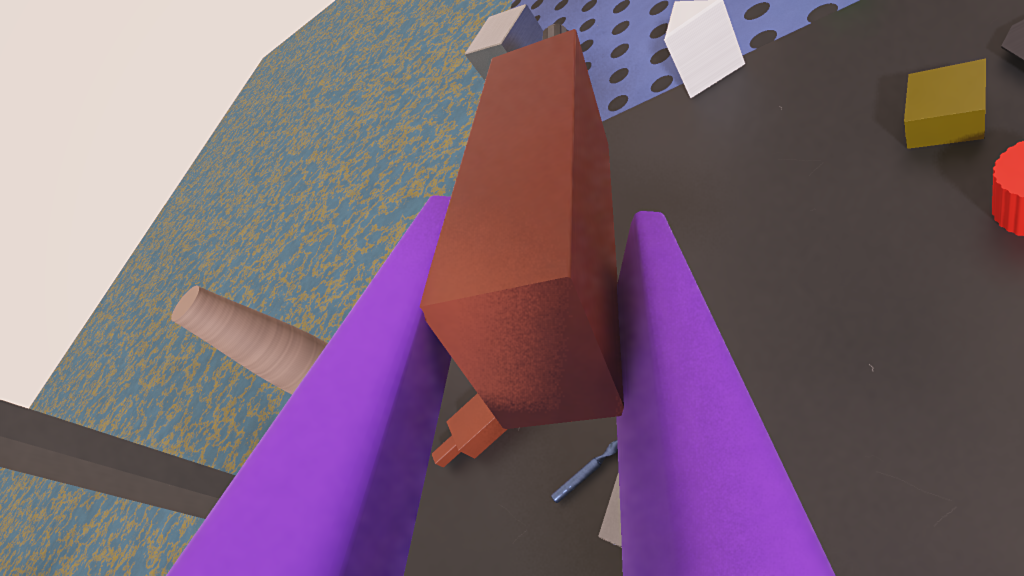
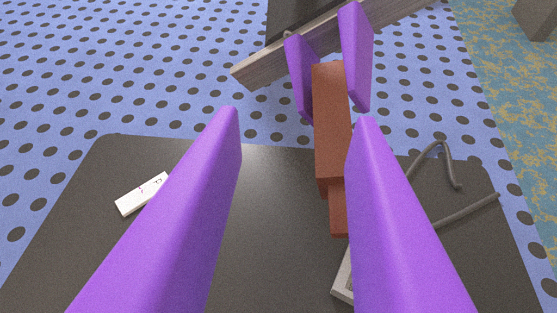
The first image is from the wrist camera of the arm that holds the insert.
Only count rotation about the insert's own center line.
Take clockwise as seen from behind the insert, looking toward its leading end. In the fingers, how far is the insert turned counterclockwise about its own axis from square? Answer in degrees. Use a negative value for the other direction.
22
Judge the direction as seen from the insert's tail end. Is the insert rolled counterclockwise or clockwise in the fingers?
Counterclockwise
